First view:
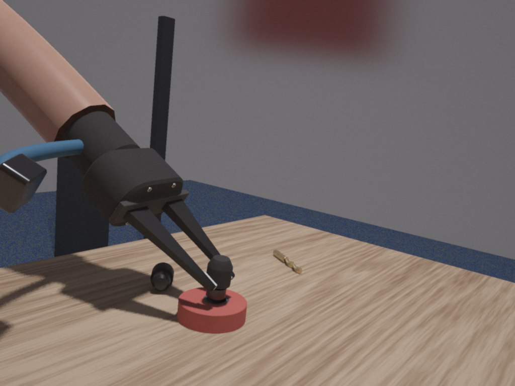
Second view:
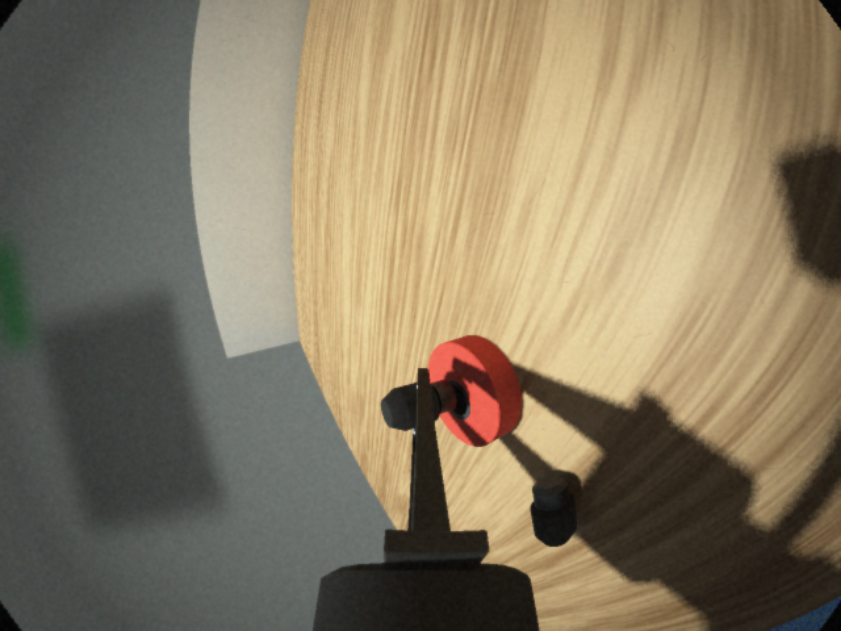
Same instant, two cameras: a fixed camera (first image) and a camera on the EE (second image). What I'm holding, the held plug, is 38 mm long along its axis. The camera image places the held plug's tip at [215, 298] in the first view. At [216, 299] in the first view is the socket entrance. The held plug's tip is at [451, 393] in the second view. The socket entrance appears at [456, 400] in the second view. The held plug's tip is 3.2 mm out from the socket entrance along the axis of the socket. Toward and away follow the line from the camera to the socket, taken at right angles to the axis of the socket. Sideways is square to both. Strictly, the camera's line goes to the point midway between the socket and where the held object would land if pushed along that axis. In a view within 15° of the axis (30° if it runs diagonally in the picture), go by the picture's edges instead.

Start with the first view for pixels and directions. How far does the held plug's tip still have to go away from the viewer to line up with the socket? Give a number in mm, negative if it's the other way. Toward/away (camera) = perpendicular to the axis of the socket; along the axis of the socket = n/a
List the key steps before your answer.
The first view: tip at [215, 298], socket at [216, 299]
The second view: tip at [451, 393], socket at [456, 400]
Let g be the gap along the axis, d the offset away from the first view's camera, and s the offset to the right in the first view
s ≈ -1.2 mm
In the first view it looks 0.9 mm out along the axis: 0.92 g + 0.4 d = 0.9
In the second view it looks -4.5 mm across the axis (down is positive): 0.93 d - 0.36 s = -4.5
Solving: g = 3.3 mm, d = -5.3 mm
So: 5.3
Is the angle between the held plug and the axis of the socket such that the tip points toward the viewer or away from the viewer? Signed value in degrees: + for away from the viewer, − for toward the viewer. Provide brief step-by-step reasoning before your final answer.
If it were straight, the held plug would be seen about 67° from end-on
It's seen about 64° from end-on
Its back end leans 67 - 64 = 3° toward the viewer, so its tip points away from the viewer
So: 3
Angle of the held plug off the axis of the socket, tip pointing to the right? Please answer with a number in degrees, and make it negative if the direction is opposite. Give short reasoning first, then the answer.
Tip at [215, 298]
30 mm back along its center line: [220, 266]
If it were straight, that would be at [218, 265]
The difference has a component of 2.3 px to the right
At about 1.16 px/mm, that's 2.3 / 1.16 = 2.0 mm
Its back end leans asin(2.0 / 30) = 4° that way, so its tip points to the left
So: -4
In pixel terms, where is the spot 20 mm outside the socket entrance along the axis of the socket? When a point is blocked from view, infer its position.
[218, 277]
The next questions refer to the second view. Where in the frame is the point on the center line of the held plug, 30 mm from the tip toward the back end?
[400, 409]
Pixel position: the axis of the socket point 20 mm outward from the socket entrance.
[426, 413]
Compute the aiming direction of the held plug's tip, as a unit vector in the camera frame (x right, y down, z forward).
[0.88, -0.16, 0.45]
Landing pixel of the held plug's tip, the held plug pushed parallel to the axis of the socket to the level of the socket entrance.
[456, 391]
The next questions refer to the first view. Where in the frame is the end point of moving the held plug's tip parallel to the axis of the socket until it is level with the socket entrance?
[214, 301]
